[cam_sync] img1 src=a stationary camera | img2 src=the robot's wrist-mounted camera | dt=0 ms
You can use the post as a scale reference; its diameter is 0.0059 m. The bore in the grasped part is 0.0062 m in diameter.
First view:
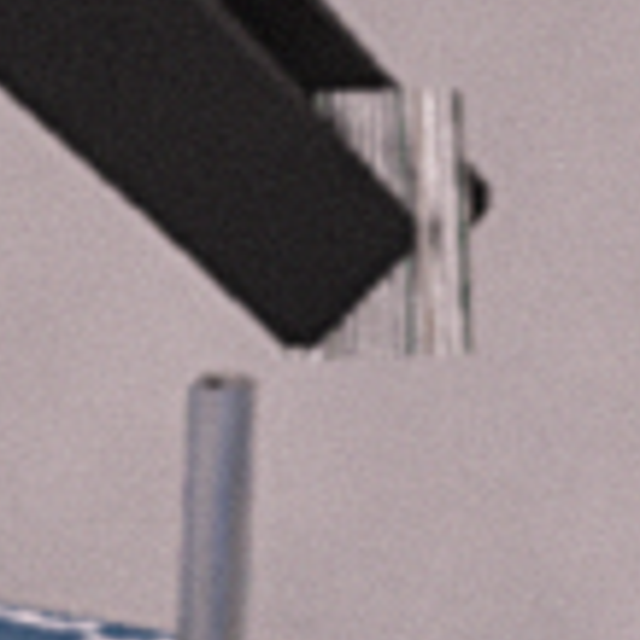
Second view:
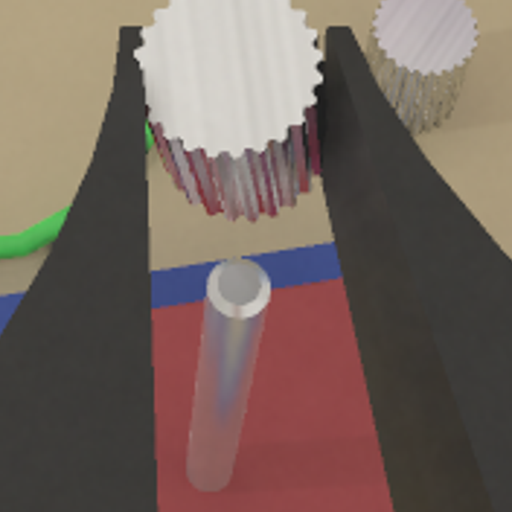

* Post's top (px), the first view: [223, 371]
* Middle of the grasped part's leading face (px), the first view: [376, 355]
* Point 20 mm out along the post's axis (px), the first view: [233, 132]
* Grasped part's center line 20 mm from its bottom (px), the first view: [365, 111]
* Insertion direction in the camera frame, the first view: [-0.08, 0.96, 0.25]
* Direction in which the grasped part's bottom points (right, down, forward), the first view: [0.03, 0.99, 0.10]
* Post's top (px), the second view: [239, 284]
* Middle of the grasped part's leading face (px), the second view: [244, 140]
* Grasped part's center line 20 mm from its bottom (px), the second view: [228, 72]
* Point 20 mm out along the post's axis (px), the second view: [253, 199]
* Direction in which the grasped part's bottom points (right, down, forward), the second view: [0.13, 0.37, 0.92]
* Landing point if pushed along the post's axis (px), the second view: [242, 153]
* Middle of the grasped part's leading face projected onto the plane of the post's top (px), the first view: [375, 391]
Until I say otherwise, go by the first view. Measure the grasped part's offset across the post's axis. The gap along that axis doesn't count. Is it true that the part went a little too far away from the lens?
No
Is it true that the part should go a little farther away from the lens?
Yes
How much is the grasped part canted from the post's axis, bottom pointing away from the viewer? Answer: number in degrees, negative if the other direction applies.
-10
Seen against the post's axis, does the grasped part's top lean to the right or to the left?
Left
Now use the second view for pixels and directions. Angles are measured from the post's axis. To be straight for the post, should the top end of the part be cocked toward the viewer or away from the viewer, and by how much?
Away from the viewer, 9°
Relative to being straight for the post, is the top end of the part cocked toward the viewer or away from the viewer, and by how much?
Toward the viewer, 9°
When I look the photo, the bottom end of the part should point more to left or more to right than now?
left
